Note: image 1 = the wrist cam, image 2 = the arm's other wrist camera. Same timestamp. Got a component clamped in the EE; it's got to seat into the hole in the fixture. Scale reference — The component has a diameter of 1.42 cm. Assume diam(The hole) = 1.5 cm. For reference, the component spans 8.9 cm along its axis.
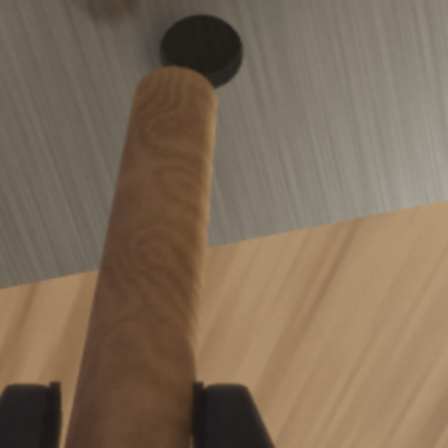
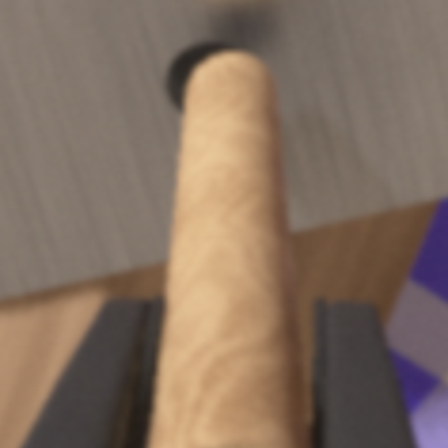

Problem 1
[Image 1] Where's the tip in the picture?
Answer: (175, 101)
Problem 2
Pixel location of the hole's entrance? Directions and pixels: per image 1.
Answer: (201, 53)
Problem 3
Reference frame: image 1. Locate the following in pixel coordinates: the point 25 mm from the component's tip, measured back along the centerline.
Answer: (161, 198)
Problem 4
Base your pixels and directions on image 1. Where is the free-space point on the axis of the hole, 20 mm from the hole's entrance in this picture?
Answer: (202, 105)
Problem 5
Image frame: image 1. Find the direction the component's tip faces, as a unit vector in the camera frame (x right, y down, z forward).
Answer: [0.09, -0.55, 0.83]
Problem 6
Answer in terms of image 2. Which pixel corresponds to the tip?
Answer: (232, 96)
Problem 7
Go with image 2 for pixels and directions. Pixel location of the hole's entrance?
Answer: (210, 82)
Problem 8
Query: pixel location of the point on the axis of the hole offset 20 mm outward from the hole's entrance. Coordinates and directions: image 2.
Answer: (199, 151)
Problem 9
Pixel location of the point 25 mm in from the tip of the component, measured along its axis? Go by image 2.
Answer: (232, 169)
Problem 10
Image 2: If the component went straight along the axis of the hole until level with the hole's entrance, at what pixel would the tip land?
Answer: (236, 61)
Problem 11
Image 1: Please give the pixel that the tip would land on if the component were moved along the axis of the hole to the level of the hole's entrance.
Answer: (176, 73)
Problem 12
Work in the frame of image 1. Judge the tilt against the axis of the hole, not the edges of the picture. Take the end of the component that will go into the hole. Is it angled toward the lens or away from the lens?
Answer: Toward the lens
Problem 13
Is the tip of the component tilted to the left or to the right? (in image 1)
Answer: The tip is tilted to the right.
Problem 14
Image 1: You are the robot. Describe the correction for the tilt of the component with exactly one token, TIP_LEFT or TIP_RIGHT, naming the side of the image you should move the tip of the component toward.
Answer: TIP_LEFT
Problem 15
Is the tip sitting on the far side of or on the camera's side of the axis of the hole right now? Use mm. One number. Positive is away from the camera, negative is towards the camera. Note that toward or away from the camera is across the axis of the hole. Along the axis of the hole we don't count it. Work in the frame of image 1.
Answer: 3.9
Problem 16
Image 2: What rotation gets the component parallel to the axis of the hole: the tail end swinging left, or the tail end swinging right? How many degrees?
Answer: 2 degrees left
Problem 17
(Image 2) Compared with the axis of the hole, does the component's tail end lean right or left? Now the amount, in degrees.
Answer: 2 degrees right
